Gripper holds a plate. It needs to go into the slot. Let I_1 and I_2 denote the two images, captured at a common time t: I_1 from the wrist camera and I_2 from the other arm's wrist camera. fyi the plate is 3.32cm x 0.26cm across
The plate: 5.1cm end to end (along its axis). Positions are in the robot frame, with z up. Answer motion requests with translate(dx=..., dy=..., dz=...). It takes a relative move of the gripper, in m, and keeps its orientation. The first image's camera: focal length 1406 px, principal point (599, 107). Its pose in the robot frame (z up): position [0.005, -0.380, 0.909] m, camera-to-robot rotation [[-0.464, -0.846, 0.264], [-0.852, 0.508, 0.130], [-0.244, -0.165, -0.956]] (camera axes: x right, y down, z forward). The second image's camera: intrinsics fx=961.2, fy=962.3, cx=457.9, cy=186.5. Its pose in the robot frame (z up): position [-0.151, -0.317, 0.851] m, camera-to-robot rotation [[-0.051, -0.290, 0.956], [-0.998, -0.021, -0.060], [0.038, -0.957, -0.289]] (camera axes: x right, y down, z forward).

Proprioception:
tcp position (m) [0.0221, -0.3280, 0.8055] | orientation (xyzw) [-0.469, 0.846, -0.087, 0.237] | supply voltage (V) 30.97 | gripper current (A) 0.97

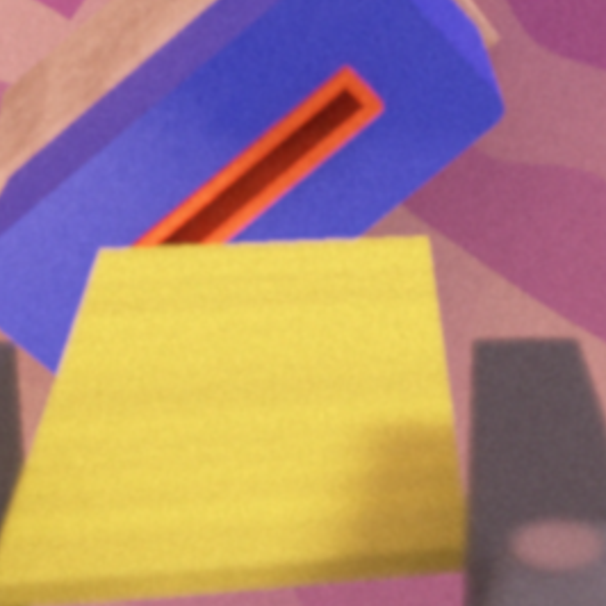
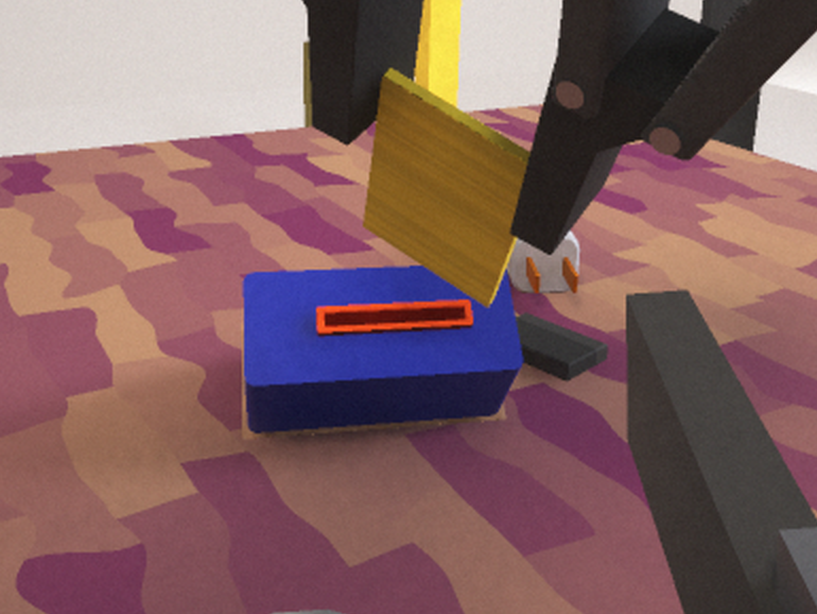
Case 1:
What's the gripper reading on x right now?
0.0221 m

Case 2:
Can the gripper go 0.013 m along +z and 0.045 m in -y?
translate(dx=0.0000, dy=-0.0450, dz=0.0130)

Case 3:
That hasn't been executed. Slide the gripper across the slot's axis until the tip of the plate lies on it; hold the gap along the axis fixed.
translate(dx=-0.0008, dy=0.0044, dz=-0.0001)
